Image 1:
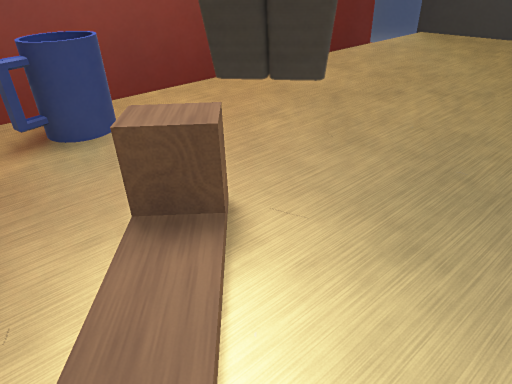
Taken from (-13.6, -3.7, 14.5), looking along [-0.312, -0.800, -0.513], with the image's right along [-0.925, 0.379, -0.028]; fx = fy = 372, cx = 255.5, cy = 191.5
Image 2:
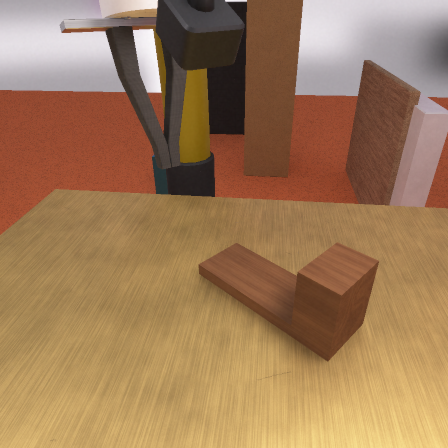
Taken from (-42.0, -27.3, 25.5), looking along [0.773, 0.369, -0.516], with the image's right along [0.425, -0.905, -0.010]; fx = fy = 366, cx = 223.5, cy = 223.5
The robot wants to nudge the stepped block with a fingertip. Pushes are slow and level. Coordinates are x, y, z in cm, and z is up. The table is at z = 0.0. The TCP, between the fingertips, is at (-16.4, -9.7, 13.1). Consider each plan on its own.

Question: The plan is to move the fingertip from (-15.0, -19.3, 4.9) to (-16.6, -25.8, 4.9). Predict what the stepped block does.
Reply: It slides along with almost no turn.

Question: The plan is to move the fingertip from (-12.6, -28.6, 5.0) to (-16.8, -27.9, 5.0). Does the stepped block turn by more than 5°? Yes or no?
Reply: Yes

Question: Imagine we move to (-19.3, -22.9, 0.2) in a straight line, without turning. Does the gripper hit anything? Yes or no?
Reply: Yes

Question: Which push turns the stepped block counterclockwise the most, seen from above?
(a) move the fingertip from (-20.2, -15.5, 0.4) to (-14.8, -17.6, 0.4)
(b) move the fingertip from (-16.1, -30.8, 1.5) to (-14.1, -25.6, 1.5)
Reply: (b)

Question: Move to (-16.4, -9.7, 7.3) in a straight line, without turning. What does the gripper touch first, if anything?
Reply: Nothing

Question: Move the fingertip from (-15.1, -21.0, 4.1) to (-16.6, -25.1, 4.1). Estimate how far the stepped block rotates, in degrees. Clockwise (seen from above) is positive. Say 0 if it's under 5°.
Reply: 0
